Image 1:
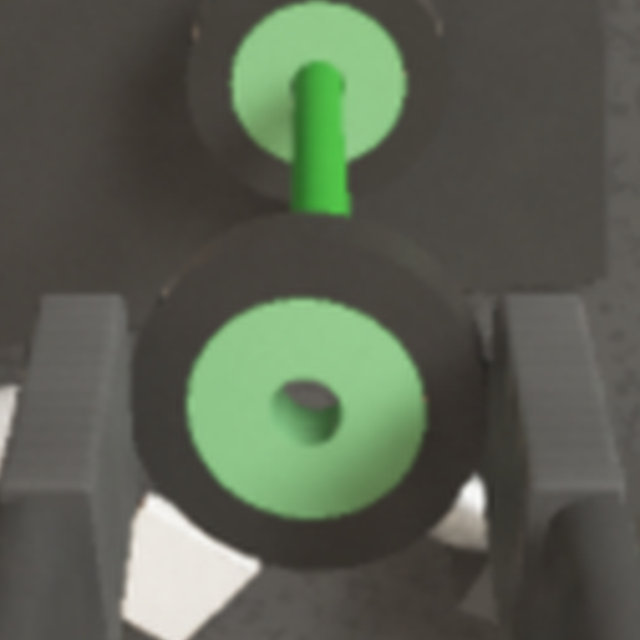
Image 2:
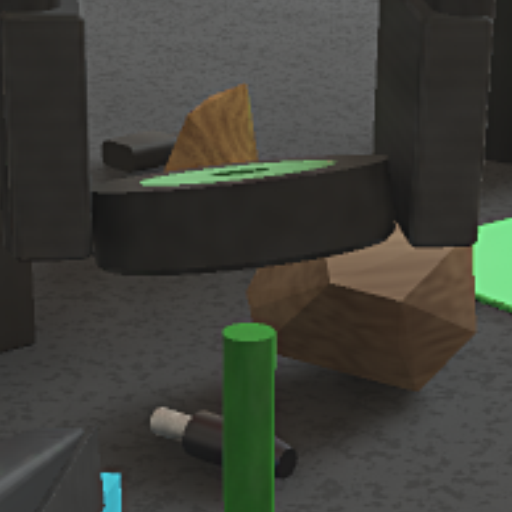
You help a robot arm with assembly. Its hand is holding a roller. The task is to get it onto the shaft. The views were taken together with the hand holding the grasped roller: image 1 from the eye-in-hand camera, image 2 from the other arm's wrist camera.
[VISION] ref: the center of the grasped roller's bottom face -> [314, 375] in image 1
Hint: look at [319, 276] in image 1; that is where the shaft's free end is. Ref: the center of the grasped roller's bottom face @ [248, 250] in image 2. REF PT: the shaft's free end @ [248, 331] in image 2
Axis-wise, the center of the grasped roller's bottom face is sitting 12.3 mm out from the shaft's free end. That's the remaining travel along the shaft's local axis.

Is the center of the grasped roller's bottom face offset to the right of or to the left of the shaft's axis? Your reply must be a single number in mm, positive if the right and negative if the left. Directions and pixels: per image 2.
0.0
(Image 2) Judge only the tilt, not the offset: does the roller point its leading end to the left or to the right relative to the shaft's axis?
Right
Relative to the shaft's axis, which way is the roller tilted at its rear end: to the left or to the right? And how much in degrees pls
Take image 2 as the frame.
7° left
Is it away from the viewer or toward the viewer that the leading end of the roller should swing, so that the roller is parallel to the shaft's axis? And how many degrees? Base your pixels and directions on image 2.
11° away
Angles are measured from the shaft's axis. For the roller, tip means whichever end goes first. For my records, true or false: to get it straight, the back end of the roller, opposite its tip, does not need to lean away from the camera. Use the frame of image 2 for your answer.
True
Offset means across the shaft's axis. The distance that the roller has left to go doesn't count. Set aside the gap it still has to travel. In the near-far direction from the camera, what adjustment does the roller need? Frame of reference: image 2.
Move it farther from the camera.
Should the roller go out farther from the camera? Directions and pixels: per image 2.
Yes
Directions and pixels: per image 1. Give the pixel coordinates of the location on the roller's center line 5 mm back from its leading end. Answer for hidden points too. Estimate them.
[310, 394]
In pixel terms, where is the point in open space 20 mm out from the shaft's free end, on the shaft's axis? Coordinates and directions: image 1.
[321, 379]
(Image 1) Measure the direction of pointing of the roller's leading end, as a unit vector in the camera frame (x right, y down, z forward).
[0.10, -0.42, 0.90]
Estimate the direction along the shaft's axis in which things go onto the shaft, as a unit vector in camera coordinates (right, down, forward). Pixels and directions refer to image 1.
[0.00, -0.59, 0.80]
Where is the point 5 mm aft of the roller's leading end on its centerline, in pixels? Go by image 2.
[243, 209]
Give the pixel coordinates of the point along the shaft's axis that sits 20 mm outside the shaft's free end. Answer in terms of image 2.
[248, 179]
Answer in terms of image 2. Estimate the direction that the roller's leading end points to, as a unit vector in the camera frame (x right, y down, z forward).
[0.09, 0.98, 0.17]
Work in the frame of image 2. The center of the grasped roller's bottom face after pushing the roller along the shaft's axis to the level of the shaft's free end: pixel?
[248, 345]
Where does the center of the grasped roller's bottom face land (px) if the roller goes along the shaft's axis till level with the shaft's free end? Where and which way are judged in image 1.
[314, 313]
